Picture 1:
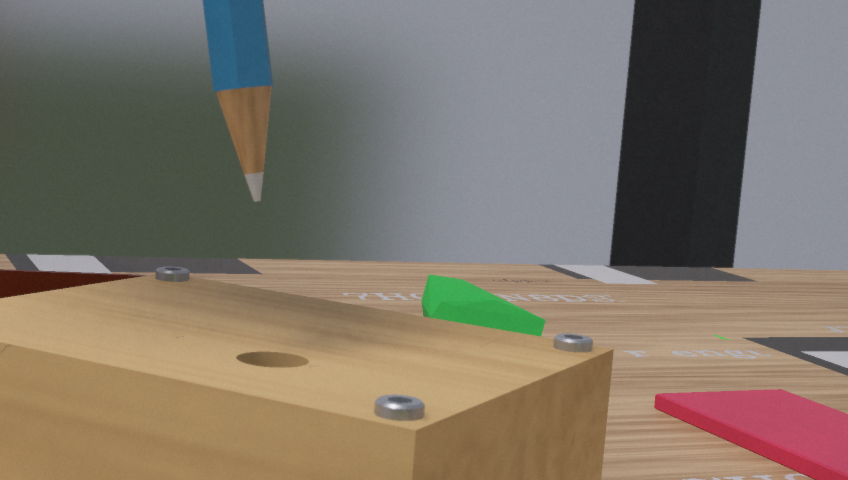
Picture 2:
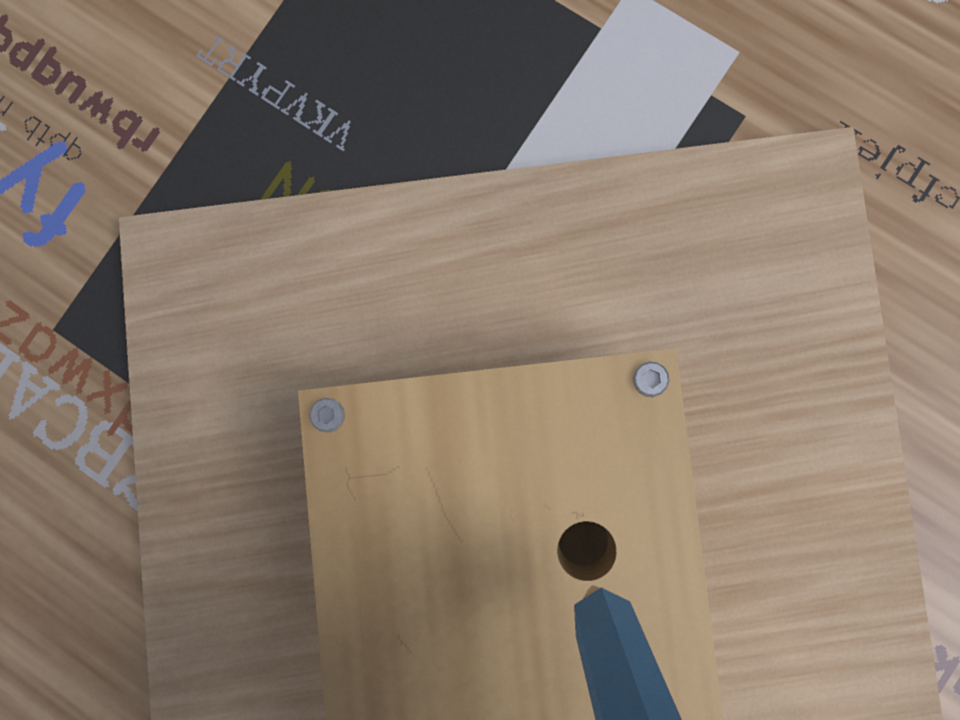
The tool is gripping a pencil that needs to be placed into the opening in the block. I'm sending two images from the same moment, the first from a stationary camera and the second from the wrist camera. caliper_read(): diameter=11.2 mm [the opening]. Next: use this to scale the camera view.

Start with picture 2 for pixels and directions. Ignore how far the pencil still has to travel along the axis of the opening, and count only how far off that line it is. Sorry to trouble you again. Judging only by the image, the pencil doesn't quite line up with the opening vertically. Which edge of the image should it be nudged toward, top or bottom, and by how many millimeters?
Top, 4.7 mm
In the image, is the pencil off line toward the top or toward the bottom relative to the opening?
Toward the bottom
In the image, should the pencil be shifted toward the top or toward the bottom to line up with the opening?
Toward the top
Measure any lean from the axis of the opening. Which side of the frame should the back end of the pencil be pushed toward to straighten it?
Left
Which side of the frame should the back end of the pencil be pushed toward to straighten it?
Left
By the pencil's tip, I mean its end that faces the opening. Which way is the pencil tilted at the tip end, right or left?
Left
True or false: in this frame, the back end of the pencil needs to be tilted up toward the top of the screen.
True
